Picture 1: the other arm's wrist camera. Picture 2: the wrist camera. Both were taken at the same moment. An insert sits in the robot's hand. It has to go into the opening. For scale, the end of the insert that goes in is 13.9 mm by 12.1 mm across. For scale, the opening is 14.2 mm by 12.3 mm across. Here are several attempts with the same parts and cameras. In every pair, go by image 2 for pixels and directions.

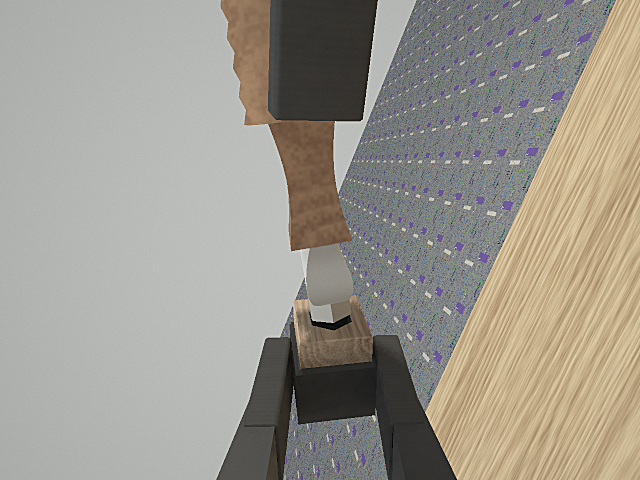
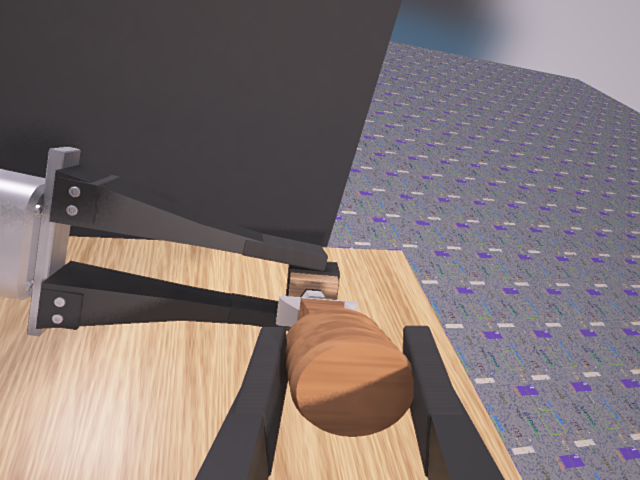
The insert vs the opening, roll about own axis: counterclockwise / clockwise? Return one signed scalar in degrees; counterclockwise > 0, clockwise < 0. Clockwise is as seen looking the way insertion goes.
-1
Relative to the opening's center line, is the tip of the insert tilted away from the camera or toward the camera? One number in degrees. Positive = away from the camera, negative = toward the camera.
6
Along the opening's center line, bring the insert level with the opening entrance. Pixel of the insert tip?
(312, 301)

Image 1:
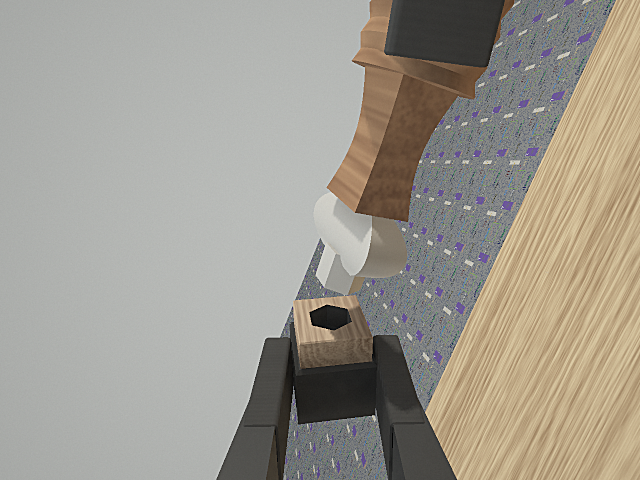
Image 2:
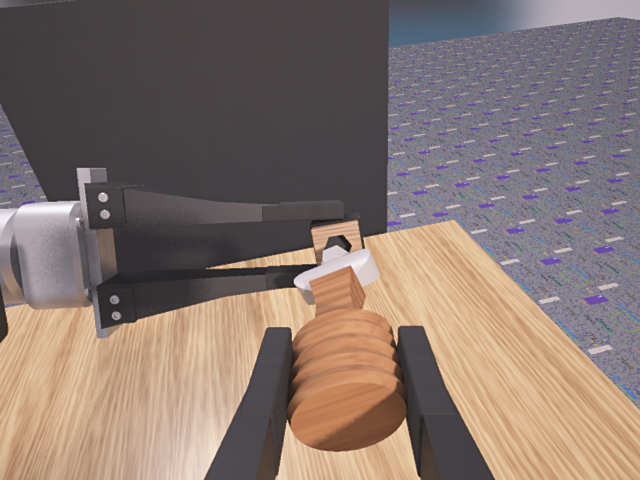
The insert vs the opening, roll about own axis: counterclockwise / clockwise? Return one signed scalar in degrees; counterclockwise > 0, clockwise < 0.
14
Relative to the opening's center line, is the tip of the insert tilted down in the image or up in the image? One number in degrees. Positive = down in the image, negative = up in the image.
-18
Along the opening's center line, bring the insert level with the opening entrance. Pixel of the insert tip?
(336, 252)

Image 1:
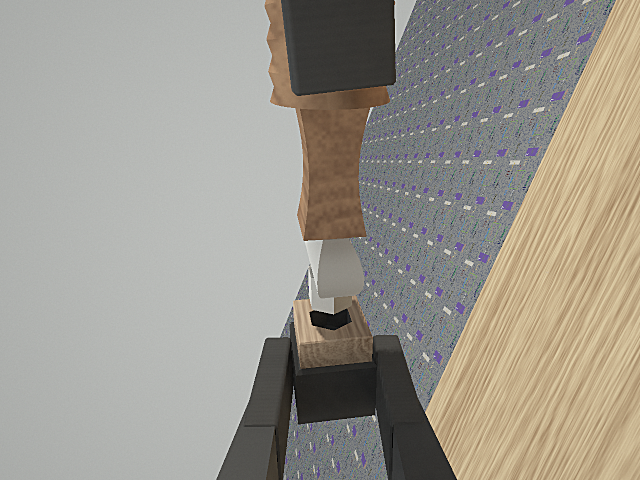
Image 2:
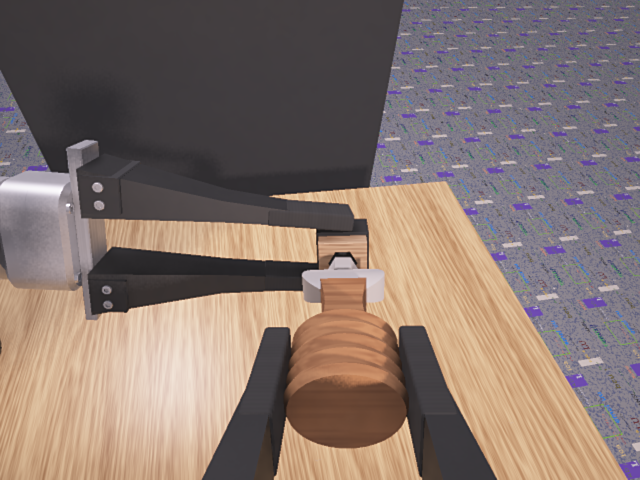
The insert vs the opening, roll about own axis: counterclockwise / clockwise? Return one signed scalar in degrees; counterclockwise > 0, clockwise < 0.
0
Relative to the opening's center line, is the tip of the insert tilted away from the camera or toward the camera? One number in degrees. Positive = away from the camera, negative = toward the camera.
0
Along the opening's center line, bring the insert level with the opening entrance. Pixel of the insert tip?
(342, 263)
